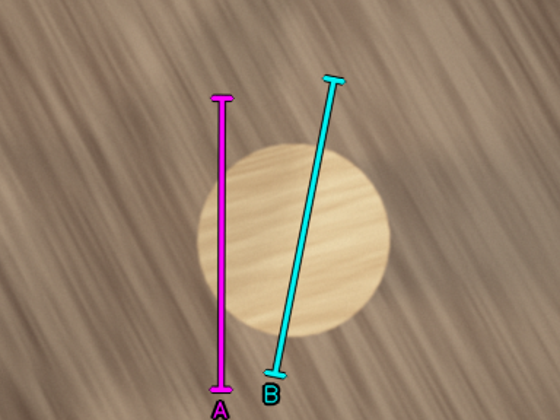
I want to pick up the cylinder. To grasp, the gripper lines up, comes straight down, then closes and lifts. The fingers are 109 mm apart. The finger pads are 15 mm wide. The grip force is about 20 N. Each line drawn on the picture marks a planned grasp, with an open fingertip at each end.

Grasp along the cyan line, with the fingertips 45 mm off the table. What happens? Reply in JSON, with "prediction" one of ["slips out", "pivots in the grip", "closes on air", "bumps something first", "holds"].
{"prediction": "holds"}
